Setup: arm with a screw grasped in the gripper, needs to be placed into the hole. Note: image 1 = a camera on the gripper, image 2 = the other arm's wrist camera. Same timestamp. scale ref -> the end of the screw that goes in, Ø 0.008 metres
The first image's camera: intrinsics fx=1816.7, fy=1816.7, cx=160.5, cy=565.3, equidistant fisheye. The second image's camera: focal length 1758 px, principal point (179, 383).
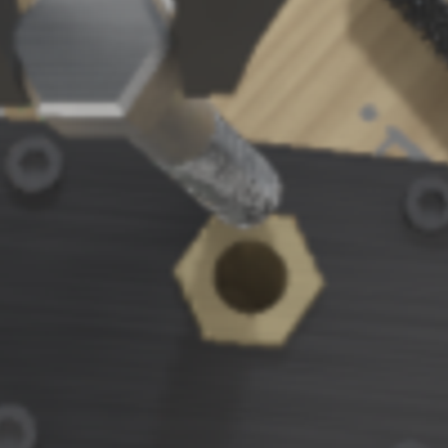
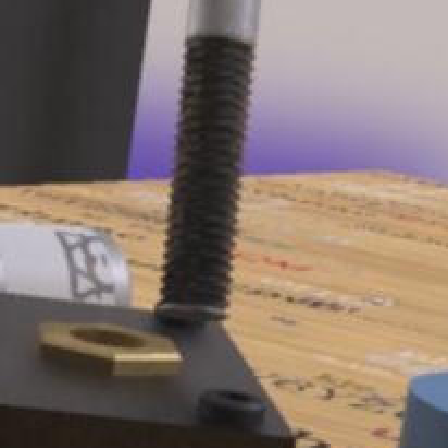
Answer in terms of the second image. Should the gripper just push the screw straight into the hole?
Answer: Not yet. Swing the screw's top 2° to the right and 19° nearer to the camera, pivoting on its tip. Shift the screw 8.4 mm to the left and 2.5 mm nearer to the camera. Then slide it straight in.
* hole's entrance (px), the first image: (250, 277)
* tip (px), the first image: (246, 194)
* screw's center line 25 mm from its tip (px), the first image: (187, 137)
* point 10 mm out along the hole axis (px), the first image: (260, 262)
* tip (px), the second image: (192, 315)
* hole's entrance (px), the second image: (109, 338)
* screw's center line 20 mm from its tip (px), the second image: (211, 131)
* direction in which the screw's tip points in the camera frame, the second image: [-0.10, 0.99, -0.11]
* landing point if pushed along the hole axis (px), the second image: (188, 345)
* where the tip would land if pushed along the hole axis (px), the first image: (243, 199)
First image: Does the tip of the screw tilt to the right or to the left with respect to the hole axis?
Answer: right
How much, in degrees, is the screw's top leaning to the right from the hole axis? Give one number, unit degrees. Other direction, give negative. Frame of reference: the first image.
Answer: -19
